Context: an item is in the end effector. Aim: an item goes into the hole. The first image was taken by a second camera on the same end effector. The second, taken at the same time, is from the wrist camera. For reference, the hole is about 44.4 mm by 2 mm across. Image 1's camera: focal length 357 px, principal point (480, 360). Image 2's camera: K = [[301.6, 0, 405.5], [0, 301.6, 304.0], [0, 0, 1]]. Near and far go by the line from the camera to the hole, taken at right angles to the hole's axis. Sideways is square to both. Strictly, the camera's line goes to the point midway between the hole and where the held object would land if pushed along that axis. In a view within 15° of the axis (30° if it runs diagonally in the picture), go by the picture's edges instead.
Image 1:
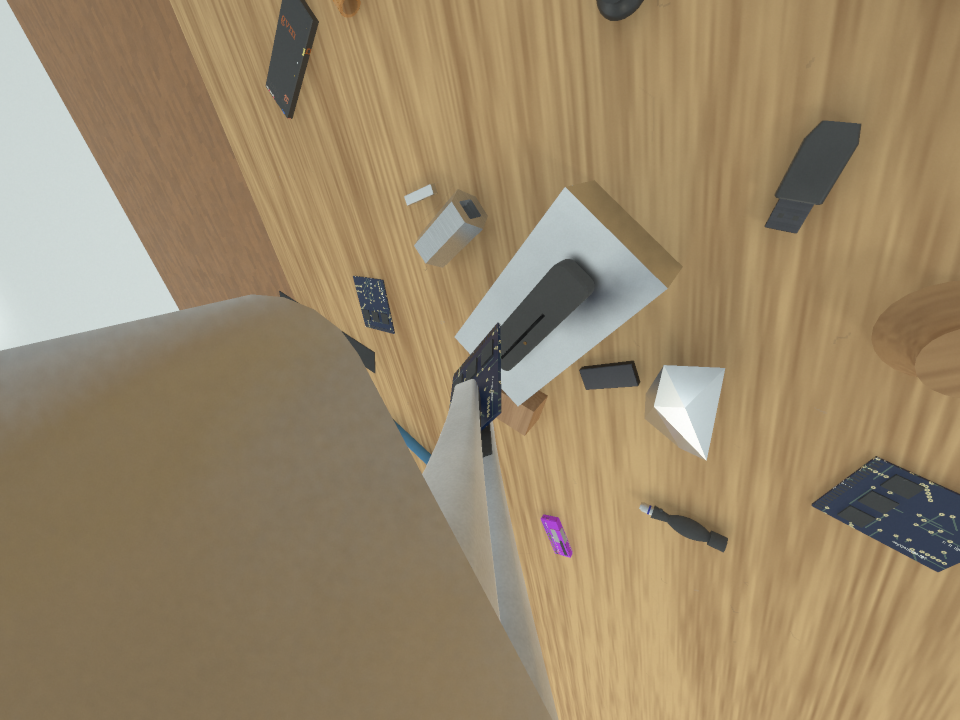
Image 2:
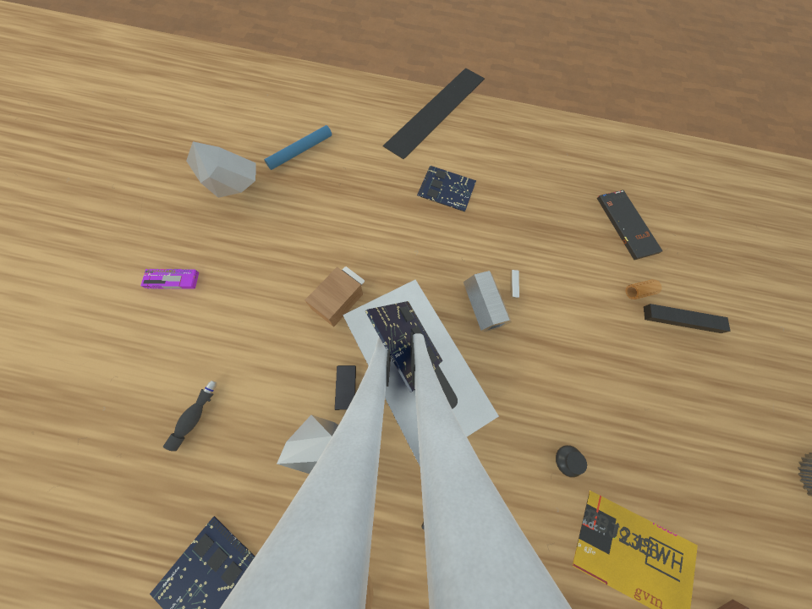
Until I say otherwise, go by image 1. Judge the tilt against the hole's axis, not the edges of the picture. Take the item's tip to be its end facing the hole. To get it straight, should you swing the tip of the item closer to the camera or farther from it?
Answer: closer
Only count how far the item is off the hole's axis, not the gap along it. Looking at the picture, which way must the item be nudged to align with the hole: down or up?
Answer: Down
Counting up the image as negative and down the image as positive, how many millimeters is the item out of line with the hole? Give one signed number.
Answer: -10 mm
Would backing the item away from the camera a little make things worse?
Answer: Yes
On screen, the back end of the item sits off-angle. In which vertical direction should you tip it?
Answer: Up
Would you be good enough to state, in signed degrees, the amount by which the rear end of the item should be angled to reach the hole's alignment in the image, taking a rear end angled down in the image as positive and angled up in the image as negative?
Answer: -32°
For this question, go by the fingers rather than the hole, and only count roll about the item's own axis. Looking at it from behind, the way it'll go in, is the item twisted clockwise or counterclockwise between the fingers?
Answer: counterclockwise
